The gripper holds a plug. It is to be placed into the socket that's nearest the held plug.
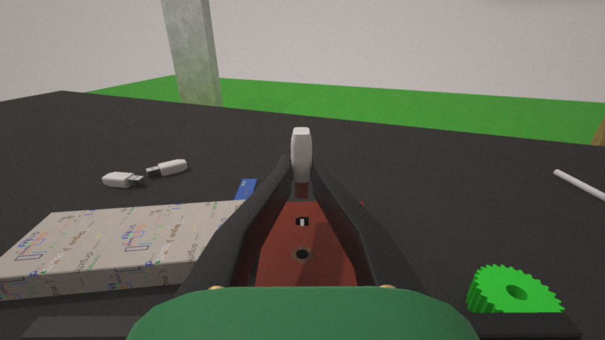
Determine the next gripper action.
It's lined up and straight, so push it straight in.
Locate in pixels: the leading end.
(301, 195)
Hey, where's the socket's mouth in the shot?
(302, 221)
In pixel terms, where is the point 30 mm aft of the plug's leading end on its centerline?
(301, 145)
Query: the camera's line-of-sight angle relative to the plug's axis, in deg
58 degrees
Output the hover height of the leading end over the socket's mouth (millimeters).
18.1 mm
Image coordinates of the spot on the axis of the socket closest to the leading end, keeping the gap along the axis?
(302, 195)
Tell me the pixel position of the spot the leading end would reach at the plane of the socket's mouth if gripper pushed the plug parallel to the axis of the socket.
(301, 221)
